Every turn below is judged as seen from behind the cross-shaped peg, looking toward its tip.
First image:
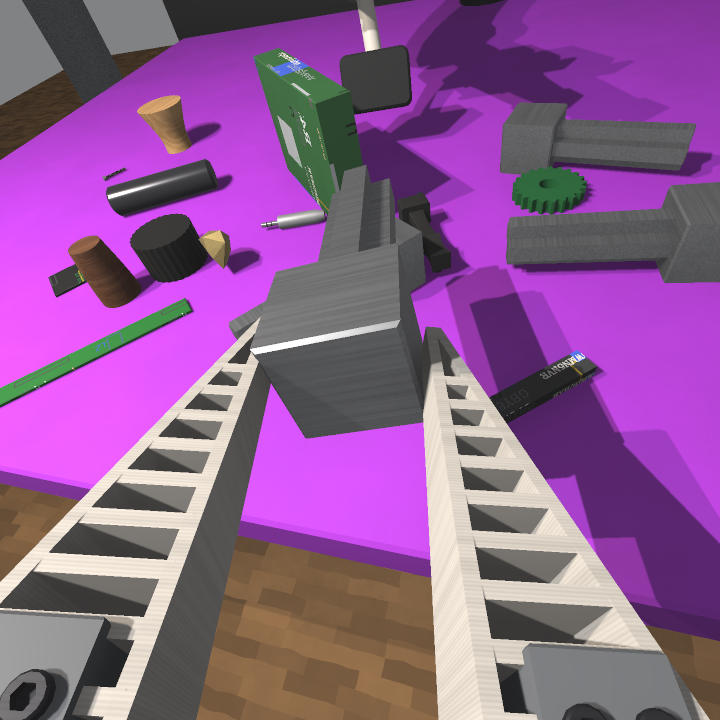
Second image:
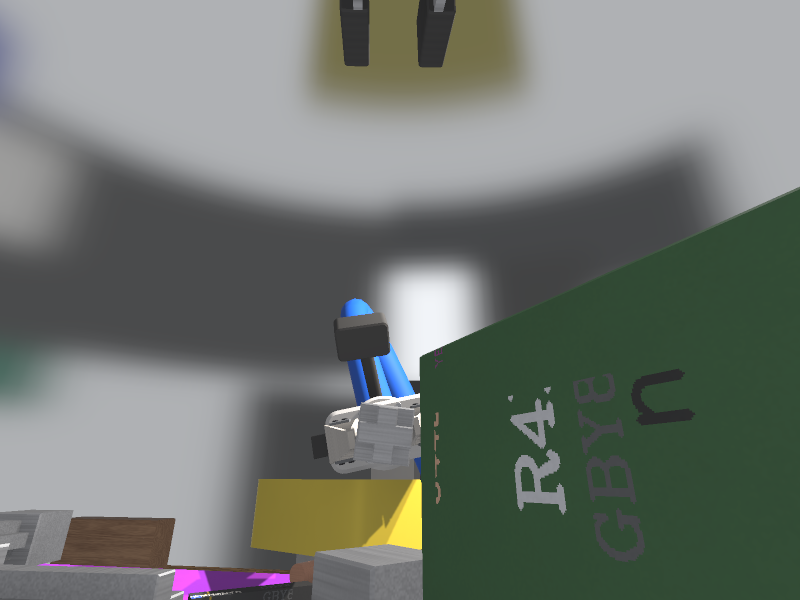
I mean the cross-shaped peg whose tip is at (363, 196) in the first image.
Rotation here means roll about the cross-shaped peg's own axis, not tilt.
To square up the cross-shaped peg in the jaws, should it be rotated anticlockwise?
no
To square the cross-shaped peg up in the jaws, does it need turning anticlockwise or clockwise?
clockwise
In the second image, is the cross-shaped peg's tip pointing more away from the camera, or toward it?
toward
